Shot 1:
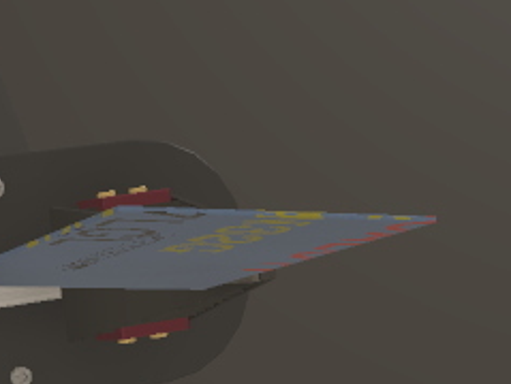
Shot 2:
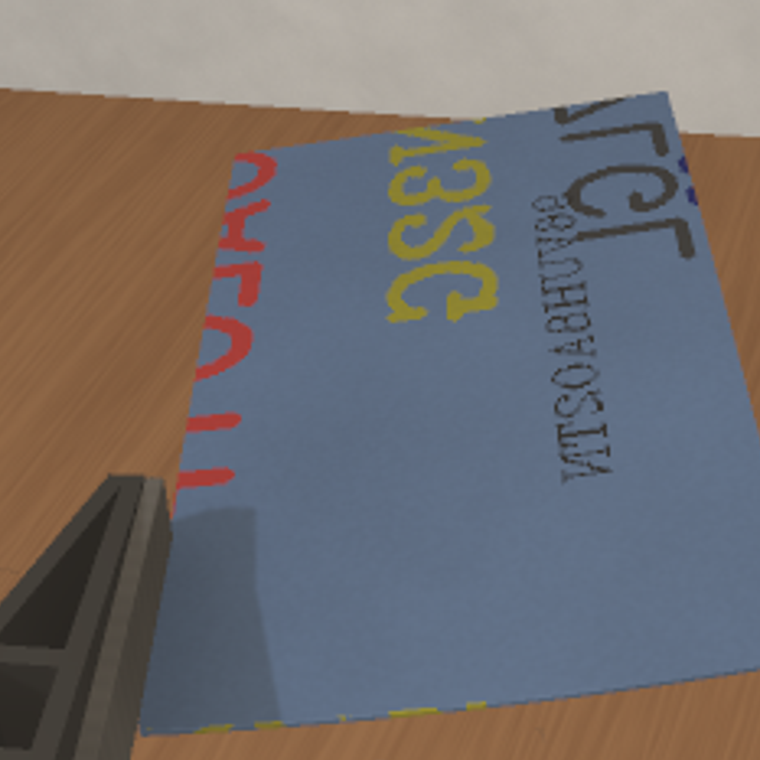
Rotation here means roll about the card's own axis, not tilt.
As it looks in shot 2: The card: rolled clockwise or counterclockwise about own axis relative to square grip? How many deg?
counterclockwise, 9 degrees
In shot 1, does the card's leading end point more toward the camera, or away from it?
toward
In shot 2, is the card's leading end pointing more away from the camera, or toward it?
away
